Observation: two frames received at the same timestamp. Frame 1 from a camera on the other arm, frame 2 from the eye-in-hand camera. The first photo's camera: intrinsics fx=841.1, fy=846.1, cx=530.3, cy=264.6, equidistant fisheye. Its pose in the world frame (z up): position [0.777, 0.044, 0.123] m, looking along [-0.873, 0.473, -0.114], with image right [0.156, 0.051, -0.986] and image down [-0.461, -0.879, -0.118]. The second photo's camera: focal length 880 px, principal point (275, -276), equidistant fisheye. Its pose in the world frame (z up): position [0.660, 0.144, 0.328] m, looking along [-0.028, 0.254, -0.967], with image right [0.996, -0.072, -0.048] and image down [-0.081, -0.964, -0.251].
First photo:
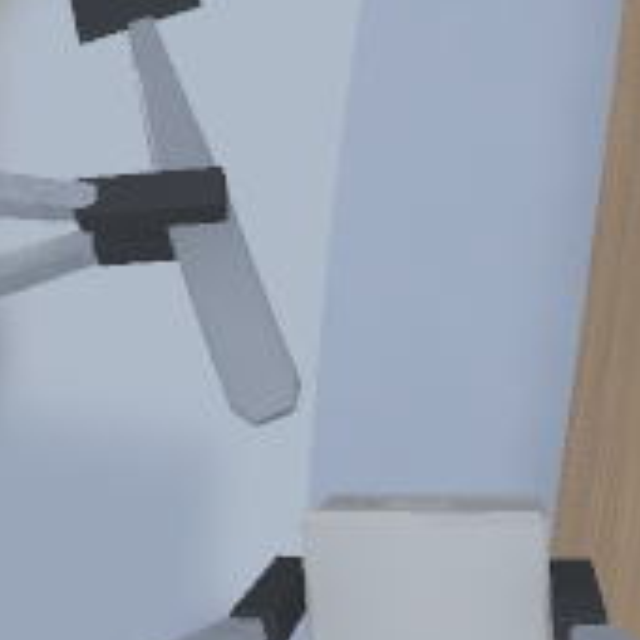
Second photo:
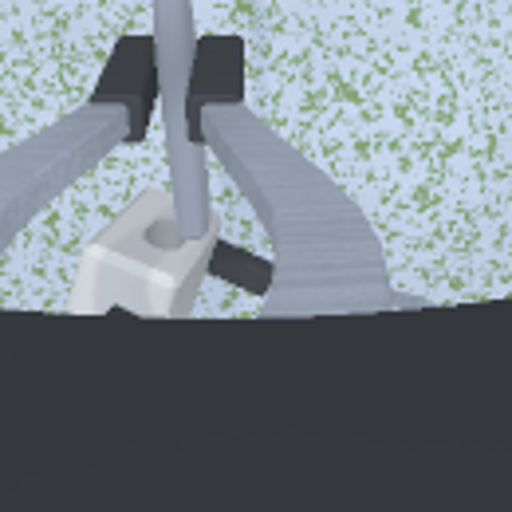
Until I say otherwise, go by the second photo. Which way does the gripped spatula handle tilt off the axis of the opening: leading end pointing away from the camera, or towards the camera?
Away
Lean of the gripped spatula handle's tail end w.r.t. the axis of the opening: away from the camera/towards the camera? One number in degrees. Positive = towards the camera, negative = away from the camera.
24
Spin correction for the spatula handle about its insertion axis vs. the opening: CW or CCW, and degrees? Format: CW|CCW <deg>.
CW 16
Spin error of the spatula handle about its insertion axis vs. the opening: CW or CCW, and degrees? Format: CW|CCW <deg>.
CCW 16
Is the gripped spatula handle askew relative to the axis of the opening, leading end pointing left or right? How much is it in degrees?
Right, 16 degrees
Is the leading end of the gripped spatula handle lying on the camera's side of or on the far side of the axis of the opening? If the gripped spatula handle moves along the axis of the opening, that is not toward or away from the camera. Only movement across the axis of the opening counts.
Camera's side
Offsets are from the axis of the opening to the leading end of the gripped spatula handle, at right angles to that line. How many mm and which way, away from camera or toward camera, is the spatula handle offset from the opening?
25.6 mm toward the camera.
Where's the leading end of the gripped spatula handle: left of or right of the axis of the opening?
Right
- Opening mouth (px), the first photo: (416, 505)
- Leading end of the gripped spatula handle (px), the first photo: (274, 417)
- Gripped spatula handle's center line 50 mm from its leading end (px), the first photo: (191, 189)
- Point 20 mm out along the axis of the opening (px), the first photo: (414, 399)
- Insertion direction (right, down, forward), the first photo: [0.01, 0.99, -0.10]
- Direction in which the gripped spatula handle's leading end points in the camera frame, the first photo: [0.45, 0.85, -0.29]
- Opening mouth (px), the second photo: (167, 233)
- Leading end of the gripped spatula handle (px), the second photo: (195, 226)
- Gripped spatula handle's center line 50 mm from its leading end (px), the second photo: (175, 39)
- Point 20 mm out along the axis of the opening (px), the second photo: (190, 164)
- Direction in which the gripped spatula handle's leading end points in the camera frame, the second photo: [0.02, 0.96, 0.27]
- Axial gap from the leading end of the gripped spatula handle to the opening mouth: 1.72 cm
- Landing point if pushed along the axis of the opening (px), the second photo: (173, 290)
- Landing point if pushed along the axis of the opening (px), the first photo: (277, 511)
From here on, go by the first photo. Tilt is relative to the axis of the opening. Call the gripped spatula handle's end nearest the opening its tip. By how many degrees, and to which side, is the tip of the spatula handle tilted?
22° to the right
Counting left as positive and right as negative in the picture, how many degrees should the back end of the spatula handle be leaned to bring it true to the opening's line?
-22°
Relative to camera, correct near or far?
Far
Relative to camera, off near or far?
Near
